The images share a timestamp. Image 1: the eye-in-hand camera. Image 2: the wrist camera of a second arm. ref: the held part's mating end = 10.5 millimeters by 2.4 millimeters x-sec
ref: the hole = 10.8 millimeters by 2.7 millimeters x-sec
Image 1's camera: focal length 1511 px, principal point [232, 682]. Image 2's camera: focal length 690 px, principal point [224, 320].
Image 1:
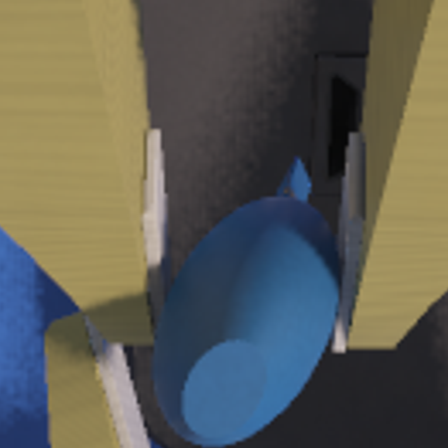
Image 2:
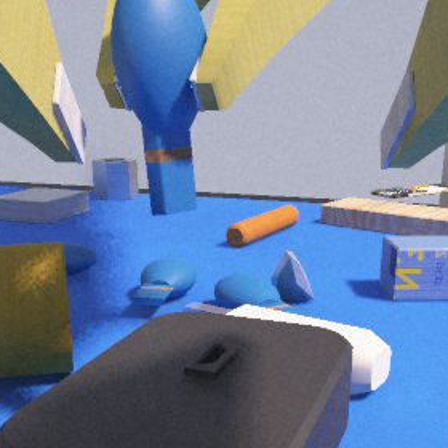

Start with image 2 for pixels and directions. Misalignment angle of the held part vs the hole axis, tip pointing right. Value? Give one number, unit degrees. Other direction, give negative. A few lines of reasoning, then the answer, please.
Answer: Tip at [178, 211]
30 mm back along its center line: [159, 38]
If it were straight, that would be at [174, 36]
The difference has a component of 15.1 px left
At about 5.83 px/mm, that's 15.1 / 5.83 = 2.6 mm
Its tail end leans asin(2.6 / 30) = 5° that way, so its tip points right
So: 5
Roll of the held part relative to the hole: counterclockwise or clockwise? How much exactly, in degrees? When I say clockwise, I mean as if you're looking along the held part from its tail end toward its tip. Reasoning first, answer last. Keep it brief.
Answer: Across its tip, its midline runs from [157, 215] to [198, 208]
Matched to the hole, that would run from [167, 215] to [188, 208]
So it's rolled about 27° clockwise
So: clockwise, 27 degrees
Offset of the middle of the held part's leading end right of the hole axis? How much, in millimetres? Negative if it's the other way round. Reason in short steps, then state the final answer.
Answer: Tip at [178, 211], hole at [213, 354]
Gap along the axis ≈ 27.4 mm
Pushed straight in, it lands at [180, 349]
Its miss has a component of 32.3 px left
Scale that way ≈ 5.09 px/mm
Offset = 32.3 / 5.09 = 6.3 mm
So: -6.3
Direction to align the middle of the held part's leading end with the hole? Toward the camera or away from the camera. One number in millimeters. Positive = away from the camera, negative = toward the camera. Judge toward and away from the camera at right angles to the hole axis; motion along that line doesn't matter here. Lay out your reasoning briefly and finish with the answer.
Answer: Image 2: tip at [178, 211], hole at [213, 354]
Image 1: tip at [280, 211], hole at [342, 129]
Let g be the gap along the axis, d the offset away from image 2's camera, and s the offset to the right in image 2
s ≈ -6.4 mm
In image 2 it looks 26.3 mm out along the axis: 0.93 g + 0.38 d + 0.01 s = 26.3
In image 1 it looks 6.1 mm out along the axis: 0.27 g - 0.94 d - 0.19 s = 6.1
Solving: g = 27.3 mm, d = 2.6 mm
So: -2.6
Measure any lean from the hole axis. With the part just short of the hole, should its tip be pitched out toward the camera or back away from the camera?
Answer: Back away from the camera
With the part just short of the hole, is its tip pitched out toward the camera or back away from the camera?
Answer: Out toward the camera
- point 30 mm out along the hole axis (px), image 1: [356, 222]
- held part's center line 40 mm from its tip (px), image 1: [226, 381]
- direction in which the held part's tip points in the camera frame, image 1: [0.12, -0.56, 0.82]
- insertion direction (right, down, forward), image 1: [0.02, -0.58, 0.81]
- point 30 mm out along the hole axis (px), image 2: [212, 200]
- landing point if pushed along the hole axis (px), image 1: [278, 128]
